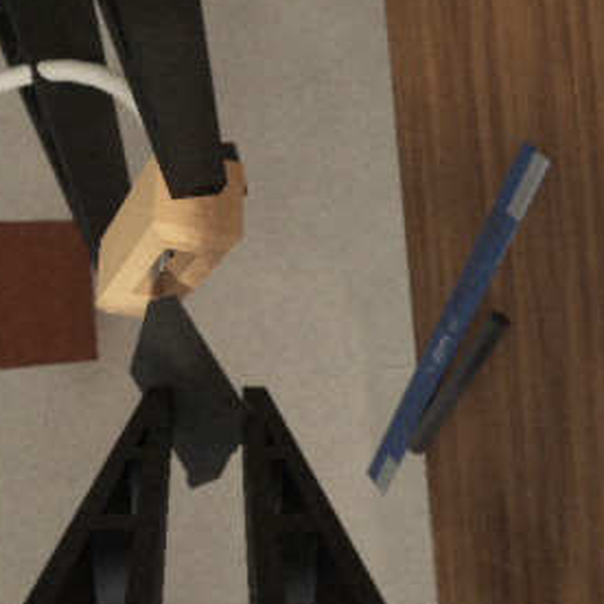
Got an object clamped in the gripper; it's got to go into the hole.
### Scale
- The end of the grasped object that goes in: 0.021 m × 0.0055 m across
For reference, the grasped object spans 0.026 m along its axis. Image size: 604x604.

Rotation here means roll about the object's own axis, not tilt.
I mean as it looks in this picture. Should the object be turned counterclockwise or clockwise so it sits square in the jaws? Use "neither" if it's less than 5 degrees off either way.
Counterclockwise
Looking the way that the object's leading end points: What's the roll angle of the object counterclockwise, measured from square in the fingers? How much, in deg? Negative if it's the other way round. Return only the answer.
-14.4
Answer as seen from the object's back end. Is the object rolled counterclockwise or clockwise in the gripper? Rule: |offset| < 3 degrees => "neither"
Clockwise
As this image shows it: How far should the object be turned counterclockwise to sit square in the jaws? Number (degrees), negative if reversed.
+14.4
